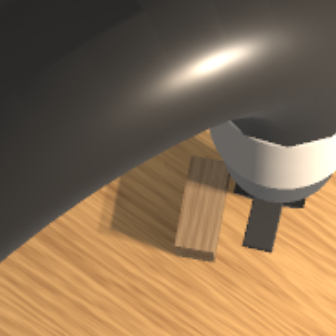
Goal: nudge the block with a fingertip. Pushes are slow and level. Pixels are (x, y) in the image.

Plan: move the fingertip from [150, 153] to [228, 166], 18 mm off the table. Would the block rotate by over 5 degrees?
Yes.

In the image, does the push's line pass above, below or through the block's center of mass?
Above it

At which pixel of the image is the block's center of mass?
[202, 209]

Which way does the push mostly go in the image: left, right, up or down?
right
